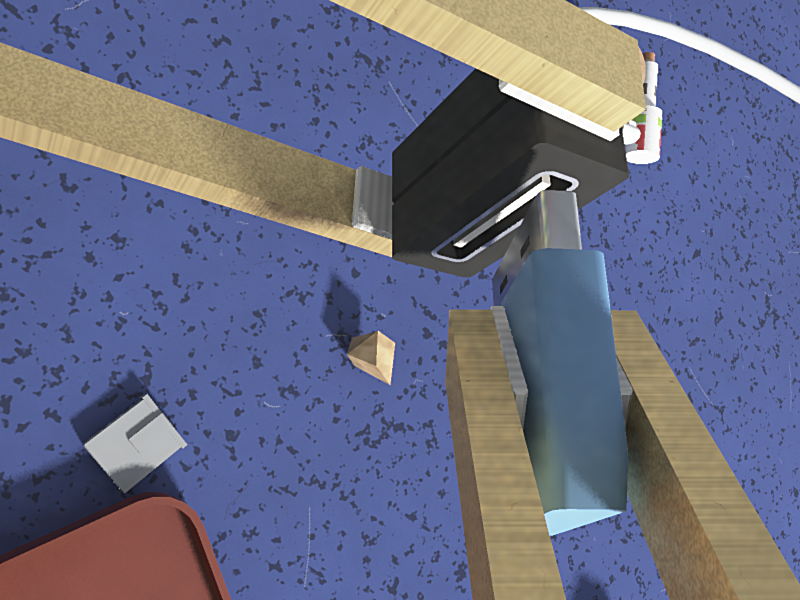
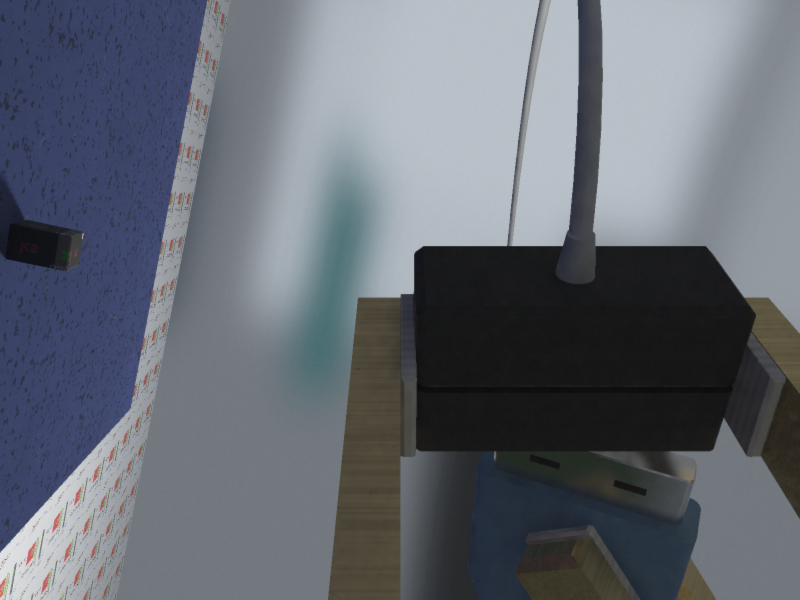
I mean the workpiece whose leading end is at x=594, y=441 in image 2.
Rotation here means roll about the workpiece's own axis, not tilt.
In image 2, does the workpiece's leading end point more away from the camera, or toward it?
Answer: toward
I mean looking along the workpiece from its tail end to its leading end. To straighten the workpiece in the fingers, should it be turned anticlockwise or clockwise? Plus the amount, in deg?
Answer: 4 degrees anticlockwise
